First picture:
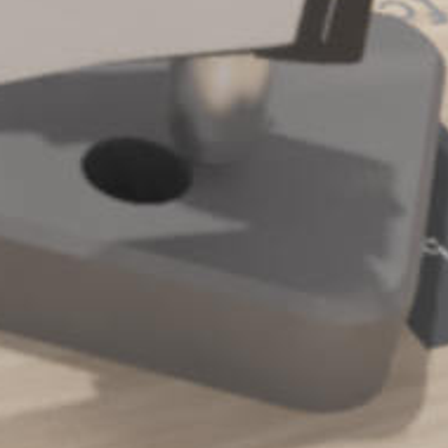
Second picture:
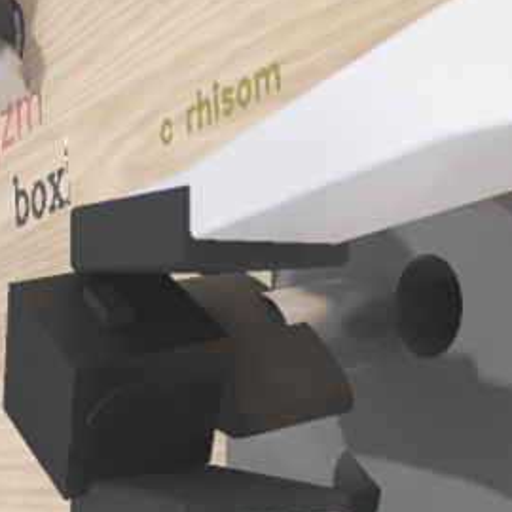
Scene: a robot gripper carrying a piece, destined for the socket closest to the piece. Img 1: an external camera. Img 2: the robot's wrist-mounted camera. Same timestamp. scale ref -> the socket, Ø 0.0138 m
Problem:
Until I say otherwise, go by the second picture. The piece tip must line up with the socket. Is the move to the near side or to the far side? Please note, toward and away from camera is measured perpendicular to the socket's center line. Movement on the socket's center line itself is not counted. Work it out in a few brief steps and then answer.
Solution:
The second picture: tip at (373, 318), socket at (427, 306)
The first picture: tip at (209, 148), socket at (136, 170)
Let g be the gap along the axis, d the offset away from the second picture's camera, and s the offset downward in the second picture
s ≈ 1.7 mm
In the second picture it looks 7.7 mm out along the axis: 0.77 g + 0.64 d = 7.7
In the first picture it looks 8.7 mm across the axis (right is positive): 0.91 d - 0.43 s = 8.7
Solving: g = 1.4 mm, d = 10.4 mm
Answer: Near side
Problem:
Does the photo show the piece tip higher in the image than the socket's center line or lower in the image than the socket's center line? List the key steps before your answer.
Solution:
Tip at (373, 318), socket at (427, 306)
Gap along the axis ≈ 1.3 mm
Pushed straight in, it lands at (381, 318)
Its miss has a component of 12.0 px toward the bottom of the picture
Scale that way ≈ 6.97 px/mm
Offset = 12.0 / 6.97 = 1.7 mm
Answer: Lower
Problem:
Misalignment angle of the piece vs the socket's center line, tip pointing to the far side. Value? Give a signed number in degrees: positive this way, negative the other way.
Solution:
-1
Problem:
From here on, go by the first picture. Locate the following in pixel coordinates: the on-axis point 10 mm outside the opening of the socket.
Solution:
(148, 106)
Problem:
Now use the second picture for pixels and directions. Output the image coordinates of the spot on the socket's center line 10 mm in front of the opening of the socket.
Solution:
(369, 305)
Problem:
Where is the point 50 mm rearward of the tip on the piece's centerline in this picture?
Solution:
(62, 385)
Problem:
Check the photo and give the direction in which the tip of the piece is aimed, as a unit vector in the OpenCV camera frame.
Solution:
[0.88, -0.18, 0.44]
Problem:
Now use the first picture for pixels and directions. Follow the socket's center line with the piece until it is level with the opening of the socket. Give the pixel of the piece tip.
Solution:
(207, 156)
